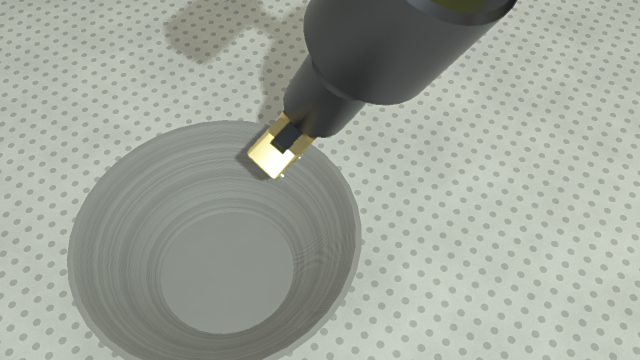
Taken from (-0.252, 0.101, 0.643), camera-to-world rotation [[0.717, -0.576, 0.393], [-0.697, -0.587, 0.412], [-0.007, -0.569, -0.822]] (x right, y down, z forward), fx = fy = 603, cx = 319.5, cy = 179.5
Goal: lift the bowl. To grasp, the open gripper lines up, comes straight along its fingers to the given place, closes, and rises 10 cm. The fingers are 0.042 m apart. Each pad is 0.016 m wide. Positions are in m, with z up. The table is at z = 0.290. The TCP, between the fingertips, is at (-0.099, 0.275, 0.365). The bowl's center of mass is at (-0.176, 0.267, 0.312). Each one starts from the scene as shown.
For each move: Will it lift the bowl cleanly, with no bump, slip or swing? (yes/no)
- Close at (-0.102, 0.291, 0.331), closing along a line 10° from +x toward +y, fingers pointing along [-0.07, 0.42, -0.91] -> no
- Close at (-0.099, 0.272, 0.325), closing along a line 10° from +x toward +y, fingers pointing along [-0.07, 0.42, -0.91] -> no
